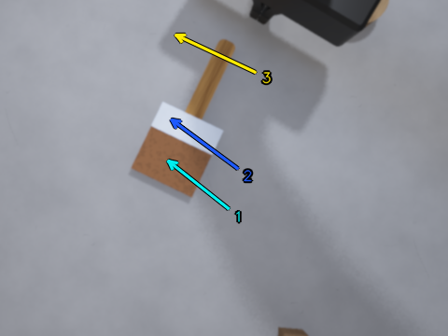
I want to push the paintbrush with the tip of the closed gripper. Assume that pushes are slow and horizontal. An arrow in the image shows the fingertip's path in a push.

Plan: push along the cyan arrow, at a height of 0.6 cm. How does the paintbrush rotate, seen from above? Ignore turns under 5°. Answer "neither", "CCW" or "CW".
CW
